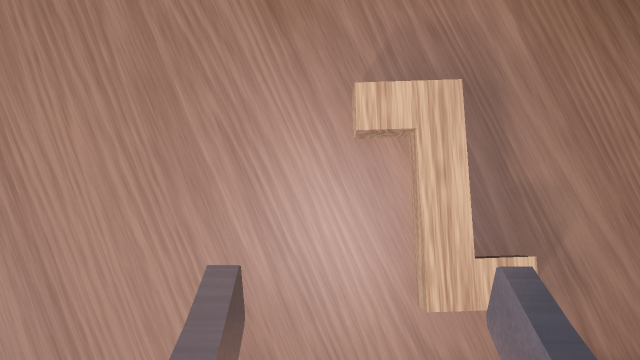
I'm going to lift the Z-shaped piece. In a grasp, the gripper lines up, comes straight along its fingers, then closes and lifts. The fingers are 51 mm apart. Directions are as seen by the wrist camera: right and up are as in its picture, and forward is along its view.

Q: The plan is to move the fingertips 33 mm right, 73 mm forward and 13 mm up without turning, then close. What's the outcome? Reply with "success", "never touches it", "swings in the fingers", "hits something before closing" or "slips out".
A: never touches it

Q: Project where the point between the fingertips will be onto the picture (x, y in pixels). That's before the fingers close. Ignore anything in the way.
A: (441, 208)
